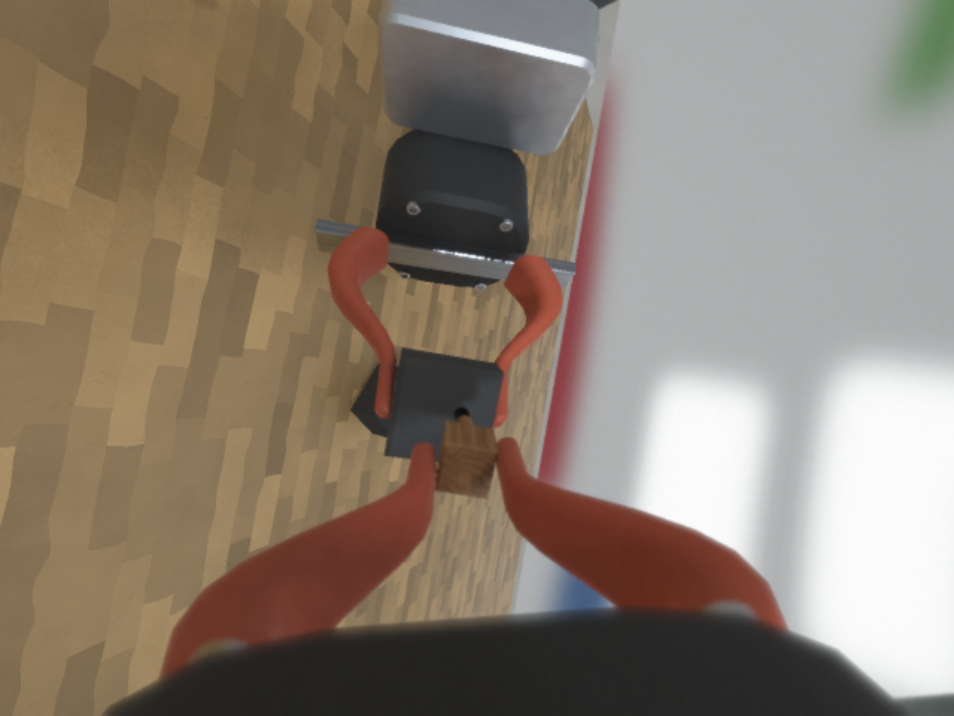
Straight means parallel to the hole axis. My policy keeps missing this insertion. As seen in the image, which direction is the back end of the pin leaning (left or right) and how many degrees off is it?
Left, 5.5 degrees
